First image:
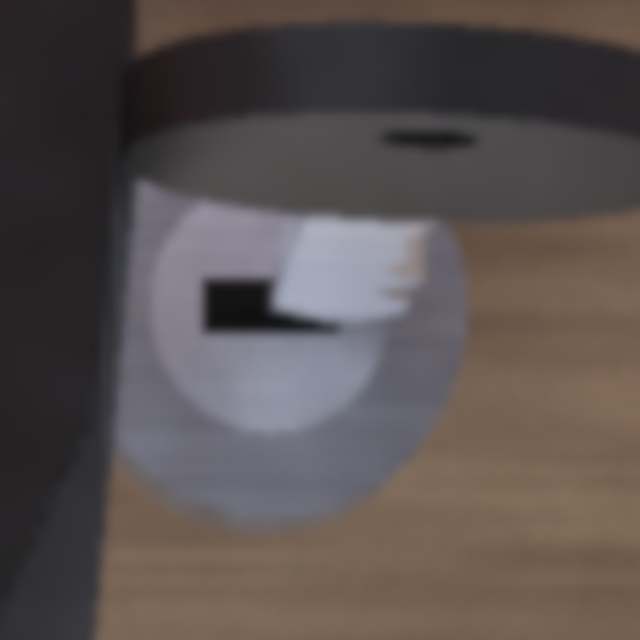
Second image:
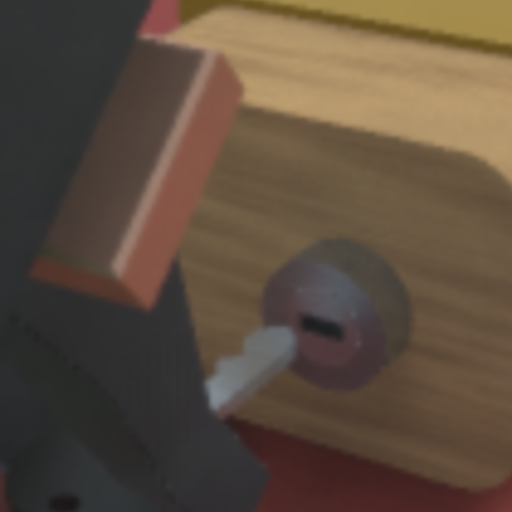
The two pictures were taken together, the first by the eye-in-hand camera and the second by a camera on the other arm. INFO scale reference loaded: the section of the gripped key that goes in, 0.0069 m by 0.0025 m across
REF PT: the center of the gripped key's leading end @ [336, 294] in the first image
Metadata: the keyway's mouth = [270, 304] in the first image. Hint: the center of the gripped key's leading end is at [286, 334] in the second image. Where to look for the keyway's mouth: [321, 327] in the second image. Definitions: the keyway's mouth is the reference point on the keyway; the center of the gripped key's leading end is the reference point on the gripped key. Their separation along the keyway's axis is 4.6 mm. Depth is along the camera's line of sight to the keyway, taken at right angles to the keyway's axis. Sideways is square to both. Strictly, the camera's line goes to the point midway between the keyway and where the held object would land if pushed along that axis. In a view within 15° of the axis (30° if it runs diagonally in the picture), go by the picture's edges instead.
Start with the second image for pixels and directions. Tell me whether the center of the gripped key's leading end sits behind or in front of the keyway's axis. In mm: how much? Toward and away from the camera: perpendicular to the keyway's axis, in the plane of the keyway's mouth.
Behind, 2.1 mm
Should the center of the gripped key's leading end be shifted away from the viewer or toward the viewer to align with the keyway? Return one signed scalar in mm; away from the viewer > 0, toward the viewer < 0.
-2.1
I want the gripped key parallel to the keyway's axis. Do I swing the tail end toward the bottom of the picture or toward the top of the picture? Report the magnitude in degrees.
0°
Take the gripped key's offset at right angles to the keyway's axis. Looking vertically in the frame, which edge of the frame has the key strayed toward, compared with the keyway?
The top edge
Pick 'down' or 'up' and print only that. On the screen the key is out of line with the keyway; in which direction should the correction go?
down
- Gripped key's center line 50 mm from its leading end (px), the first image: [425, 101]
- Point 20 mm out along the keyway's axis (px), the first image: [292, 242]
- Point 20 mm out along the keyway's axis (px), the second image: [246, 389]
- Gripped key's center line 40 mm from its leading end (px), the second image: [121, 469]
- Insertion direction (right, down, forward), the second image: [0.55, -0.44, 0.72]
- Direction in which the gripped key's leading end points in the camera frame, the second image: [0.55, -0.44, 0.72]
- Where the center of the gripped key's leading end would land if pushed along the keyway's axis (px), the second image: [303, 321]
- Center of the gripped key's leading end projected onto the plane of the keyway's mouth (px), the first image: [329, 307]
